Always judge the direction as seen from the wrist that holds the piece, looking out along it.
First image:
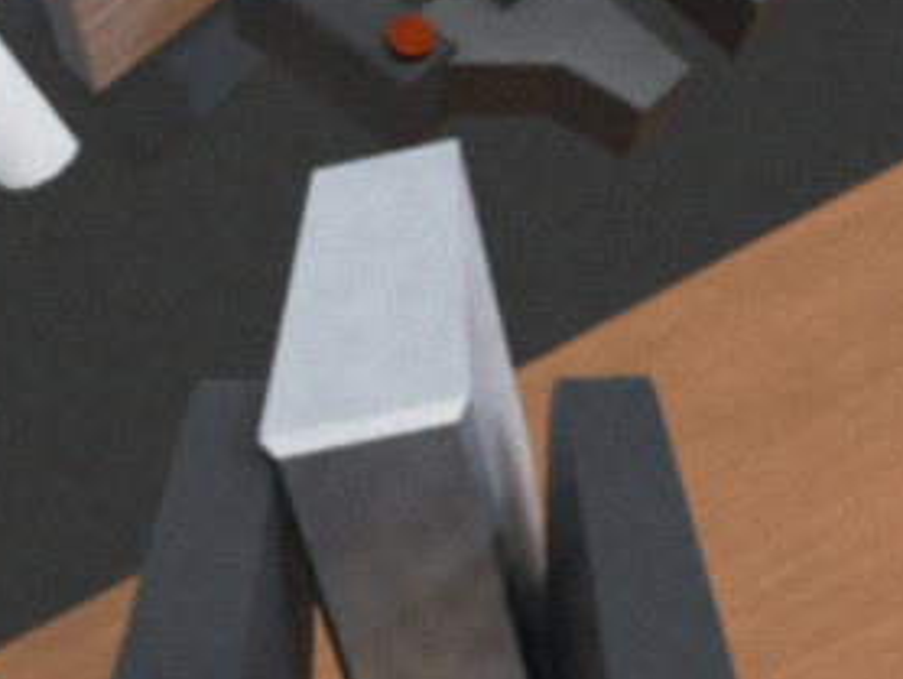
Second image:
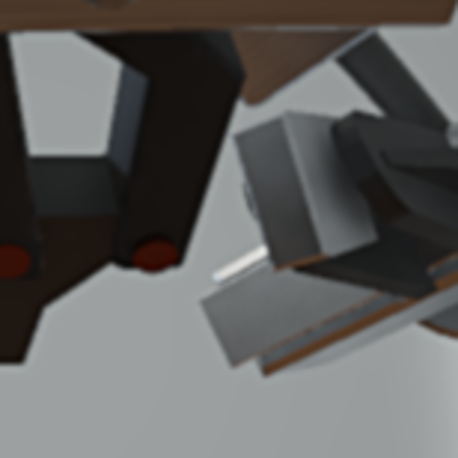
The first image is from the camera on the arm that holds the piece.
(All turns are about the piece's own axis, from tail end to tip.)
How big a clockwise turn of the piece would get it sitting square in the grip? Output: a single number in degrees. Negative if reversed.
13
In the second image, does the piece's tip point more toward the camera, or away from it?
toward
